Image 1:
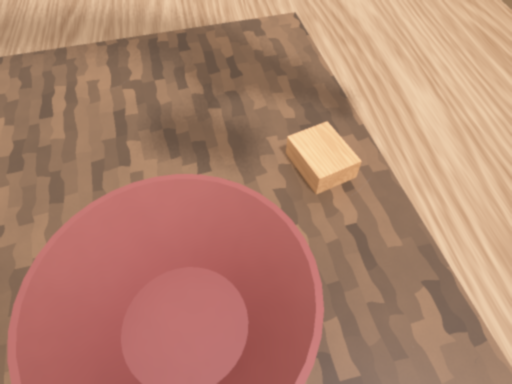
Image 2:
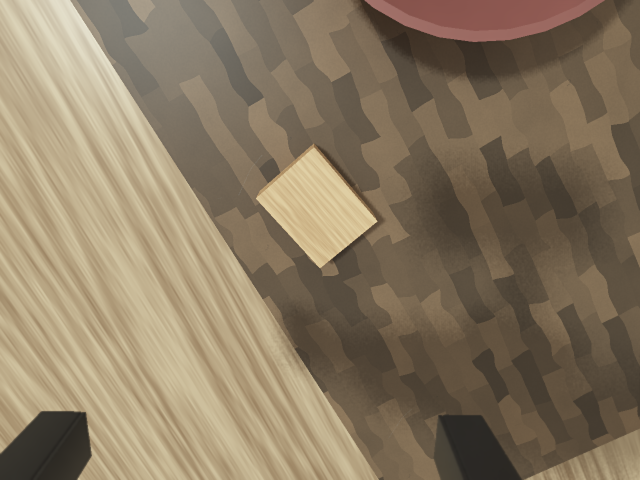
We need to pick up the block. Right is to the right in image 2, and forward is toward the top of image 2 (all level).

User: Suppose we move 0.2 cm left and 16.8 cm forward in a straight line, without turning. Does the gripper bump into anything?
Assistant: No
